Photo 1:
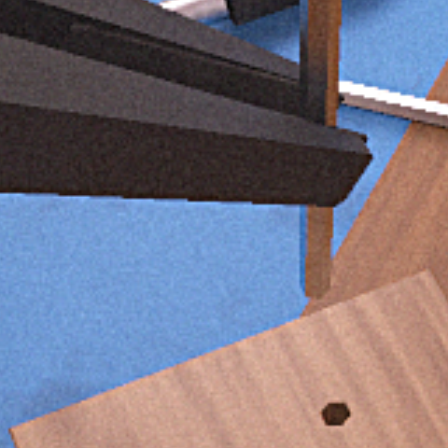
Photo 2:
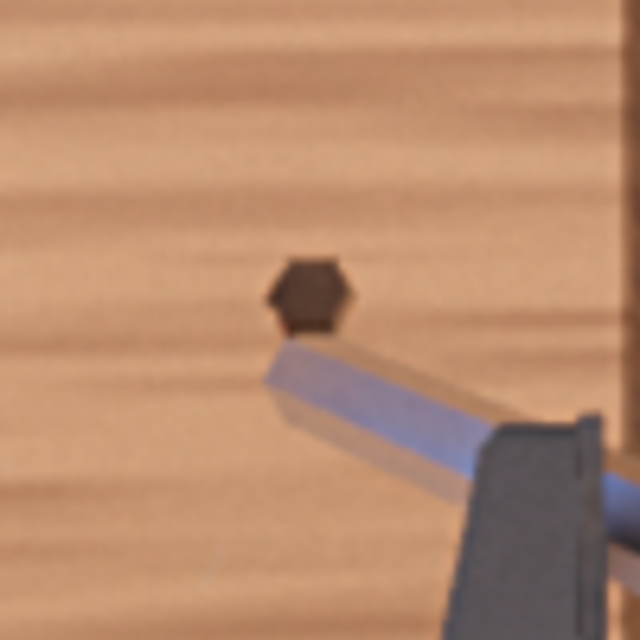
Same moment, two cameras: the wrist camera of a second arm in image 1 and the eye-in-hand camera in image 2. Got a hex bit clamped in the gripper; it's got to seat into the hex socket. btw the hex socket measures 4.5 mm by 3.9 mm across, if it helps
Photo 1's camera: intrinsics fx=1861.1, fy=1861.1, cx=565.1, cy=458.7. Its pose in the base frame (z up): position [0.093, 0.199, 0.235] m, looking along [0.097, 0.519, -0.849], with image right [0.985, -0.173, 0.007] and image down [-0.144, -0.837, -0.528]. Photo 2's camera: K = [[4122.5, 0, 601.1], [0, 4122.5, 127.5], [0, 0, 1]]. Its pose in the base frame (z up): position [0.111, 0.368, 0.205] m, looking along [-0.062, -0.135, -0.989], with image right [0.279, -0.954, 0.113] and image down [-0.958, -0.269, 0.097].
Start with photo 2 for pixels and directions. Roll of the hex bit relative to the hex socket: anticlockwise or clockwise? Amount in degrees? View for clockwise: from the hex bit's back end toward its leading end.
1° clockwise
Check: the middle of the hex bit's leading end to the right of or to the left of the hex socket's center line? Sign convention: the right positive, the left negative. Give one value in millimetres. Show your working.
Leading end at [307, 378], hex socket at [312, 298]
Gap along the axis ≈ 28.5 mm
Pushed straight in, it lands at [282, 286]
Its miss has a component of 30.3 px to the left
Scale that way ≈ 20.69 px/mm
Offset = 30.3 / 20.69 = 1.5 mm
Answer: -1.5
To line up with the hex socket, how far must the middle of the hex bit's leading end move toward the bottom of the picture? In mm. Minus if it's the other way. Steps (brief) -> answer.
Leading end at [307, 378], hex socket at [312, 298]
Gap along the axis ≈ 28.5 mm
Pushed straight in, it lands at [282, 286]
Its miss has a component of 12.8 px toward the top of the picture
Scale that way ≈ 20.47 px/mm
Offset = 12.8 / 20.47 = 0.6 mm
Answer: 0.6
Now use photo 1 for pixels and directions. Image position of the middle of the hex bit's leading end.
[315, 287]
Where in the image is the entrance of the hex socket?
[335, 413]
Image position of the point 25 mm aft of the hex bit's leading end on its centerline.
[316, 203]
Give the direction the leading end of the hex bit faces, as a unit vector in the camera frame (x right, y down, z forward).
[-0.13, 0.32, 0.94]
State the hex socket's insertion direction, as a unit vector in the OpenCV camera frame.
[-0.01, 0.53, 0.85]
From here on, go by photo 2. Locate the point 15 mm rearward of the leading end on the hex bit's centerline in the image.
[424, 430]
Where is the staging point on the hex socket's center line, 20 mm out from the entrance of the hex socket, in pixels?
[332, 361]
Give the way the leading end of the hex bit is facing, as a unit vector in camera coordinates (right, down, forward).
[-0.37, -0.08, 0.93]
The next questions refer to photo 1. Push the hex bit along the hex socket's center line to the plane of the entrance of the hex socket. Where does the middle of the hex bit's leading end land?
[335, 404]
